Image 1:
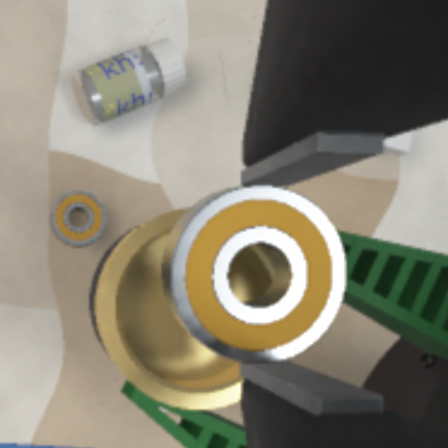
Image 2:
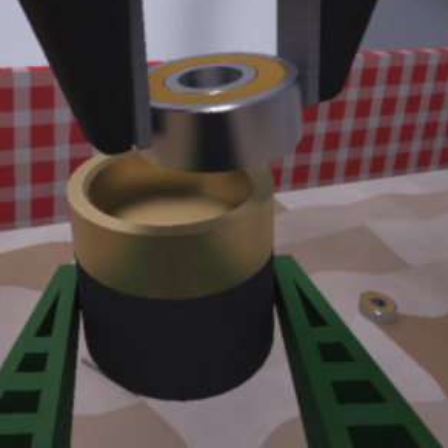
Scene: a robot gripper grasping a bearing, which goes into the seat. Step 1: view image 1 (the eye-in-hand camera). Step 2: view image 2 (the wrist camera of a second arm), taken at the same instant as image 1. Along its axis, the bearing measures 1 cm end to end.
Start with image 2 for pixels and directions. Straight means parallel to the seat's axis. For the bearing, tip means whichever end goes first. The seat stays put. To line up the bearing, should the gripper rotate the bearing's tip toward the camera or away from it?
Rotate the tip 2° toward the camera.

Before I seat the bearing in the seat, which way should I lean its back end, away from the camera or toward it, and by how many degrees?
Away from the camera, by 2 degrees.

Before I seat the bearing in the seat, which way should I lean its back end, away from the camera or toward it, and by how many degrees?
Away from the camera, by 2 degrees.

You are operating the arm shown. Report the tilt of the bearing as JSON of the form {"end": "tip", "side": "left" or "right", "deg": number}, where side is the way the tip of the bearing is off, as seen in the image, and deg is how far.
{"end": "tip", "side": "right", "deg": 4}

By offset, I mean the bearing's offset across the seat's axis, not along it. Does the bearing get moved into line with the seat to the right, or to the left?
left

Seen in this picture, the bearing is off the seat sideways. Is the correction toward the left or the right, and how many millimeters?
Toward the left, 8.3 mm

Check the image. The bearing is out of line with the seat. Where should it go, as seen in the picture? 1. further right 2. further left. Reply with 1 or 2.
2

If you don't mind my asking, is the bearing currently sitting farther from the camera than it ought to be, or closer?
closer
